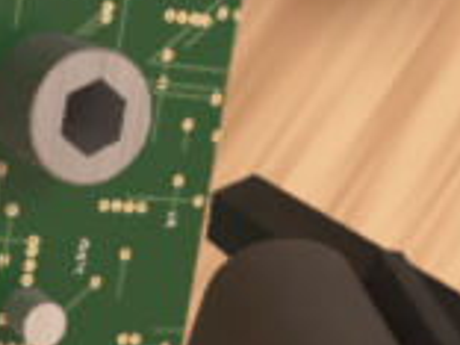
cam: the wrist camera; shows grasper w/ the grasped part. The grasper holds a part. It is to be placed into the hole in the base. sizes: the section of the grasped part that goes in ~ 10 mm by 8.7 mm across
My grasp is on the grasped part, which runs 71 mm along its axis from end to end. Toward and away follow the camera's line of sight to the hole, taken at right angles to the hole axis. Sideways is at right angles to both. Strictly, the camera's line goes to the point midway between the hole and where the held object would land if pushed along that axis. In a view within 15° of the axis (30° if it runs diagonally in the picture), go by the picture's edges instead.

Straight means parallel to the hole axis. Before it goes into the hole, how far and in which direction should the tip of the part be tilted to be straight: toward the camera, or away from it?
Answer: 17° toward the camera

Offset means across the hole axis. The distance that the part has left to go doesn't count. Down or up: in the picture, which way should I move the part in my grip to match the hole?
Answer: up

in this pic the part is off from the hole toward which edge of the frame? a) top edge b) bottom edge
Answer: b
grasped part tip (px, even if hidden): (246, 218)
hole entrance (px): (93, 117)
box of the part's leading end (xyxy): [209, 180, 282, 256]
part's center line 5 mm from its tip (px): (265, 232)
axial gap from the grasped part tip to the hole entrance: 31 mm
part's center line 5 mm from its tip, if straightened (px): (279, 234)
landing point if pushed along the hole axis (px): (89, 143)
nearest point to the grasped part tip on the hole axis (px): (251, 186)
